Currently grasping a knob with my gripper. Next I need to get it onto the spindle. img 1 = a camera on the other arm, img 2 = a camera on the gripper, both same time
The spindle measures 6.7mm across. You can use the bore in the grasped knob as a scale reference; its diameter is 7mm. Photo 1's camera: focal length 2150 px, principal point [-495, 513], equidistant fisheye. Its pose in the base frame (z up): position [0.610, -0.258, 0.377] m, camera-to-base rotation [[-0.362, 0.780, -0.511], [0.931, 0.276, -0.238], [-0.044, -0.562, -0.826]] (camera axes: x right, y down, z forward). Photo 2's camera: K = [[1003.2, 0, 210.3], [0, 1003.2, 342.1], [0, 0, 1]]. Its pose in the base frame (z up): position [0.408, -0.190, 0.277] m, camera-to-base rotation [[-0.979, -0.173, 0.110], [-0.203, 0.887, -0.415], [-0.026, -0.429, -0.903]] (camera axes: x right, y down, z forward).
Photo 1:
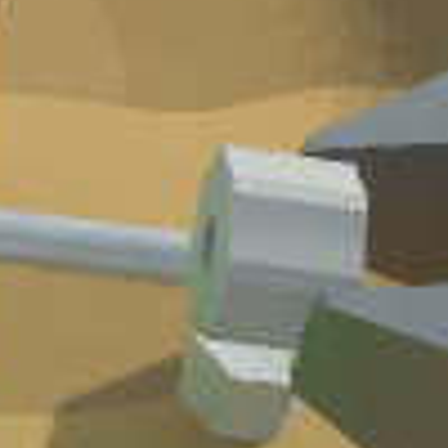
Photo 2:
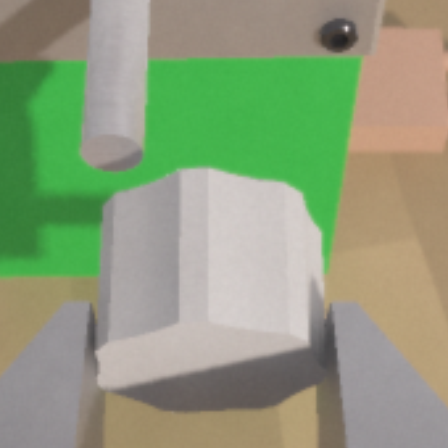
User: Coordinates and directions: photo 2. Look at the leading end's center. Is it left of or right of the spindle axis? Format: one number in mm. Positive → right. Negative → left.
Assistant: 11

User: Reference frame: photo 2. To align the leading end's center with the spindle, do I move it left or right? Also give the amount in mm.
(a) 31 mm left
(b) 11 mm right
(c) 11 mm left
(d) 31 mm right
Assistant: c

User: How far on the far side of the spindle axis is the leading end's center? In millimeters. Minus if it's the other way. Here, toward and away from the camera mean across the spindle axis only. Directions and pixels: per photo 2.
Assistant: 7

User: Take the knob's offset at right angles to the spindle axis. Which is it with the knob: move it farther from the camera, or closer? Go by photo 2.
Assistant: Move it closer to the camera, 7 mm.
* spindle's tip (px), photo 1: [184, 259]
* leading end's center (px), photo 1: [208, 243]
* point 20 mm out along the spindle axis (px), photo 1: [345, 281]
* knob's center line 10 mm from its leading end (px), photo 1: [285, 254]
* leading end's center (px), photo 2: [208, 229]
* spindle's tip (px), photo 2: [112, 153]
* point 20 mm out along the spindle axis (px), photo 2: [102, 322]
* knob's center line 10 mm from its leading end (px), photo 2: [208, 310]
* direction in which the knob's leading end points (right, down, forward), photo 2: [0.00, -0.91, 0.41]
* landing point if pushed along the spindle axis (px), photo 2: [208, 192]
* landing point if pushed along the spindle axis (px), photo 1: [170, 238]
